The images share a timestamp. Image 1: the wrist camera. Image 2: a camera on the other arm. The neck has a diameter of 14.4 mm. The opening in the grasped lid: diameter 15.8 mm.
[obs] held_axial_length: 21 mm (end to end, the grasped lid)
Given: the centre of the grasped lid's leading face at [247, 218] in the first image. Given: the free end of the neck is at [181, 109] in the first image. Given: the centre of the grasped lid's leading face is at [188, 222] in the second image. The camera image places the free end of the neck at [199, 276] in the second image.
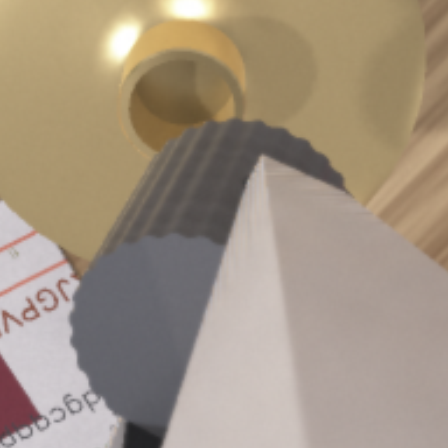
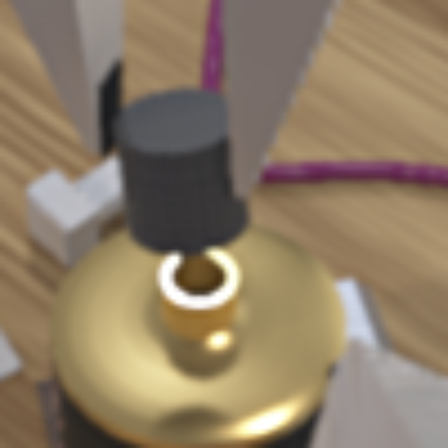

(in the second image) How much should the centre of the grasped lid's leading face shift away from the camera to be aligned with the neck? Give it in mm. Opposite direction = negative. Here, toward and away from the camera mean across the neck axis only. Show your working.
The second image: leading end at [188, 222], neck at [199, 276]
The first image: leading end at [247, 218], neck at [181, 109]
Let g be the gap along the axis, d the offset away from the second image's camera, and s the offset to the right in the second image
s ≈ -1.9 mm
In the second image it looks 9.5 mm out along the axis: 0.66 g + 0.75 d = 9.5
In the first image it looks 7.1 mm across the axis (right is positive): -1.0 d - 0.02 s = 7.1
Solving: g = 22.4 mm, d = -7.1 mm
Answer: 7.1
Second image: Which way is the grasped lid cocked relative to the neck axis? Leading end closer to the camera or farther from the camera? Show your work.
If it were straight, the grasped lid would be seen about 43° from end-on
It's seen about 56° from end-on
Its back end leans 56 - 43 = 13° farther from the camera, so its leading end points closer to the camera
Answer: Closer
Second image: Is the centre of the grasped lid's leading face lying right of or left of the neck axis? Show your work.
Leading end at [188, 222], neck at [199, 276]
Gap along the axis ≈ 22.6 mm
Pushed straight on, it lands at [189, 305]
Its miss has a component of 10.1 px left
Scale that way ≈ 5.35 px/mm
Offset = 10.1 / 5.35 = 1.9 mm
Answer: Left
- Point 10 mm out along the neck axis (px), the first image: [178, 145]
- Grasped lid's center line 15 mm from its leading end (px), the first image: [209, 306]
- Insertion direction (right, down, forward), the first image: [0.00, -0.32, 0.95]
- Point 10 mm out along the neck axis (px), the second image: [199, 240]
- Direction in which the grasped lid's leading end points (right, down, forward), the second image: [0.07, 0.81, 0.58]
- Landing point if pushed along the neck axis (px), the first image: [244, 128]
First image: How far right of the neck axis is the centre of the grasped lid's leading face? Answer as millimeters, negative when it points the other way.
7.0
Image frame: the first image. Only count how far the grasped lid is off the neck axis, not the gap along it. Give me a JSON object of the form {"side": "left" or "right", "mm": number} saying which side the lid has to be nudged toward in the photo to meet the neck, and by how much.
{"side": "left", "mm": 7.0}
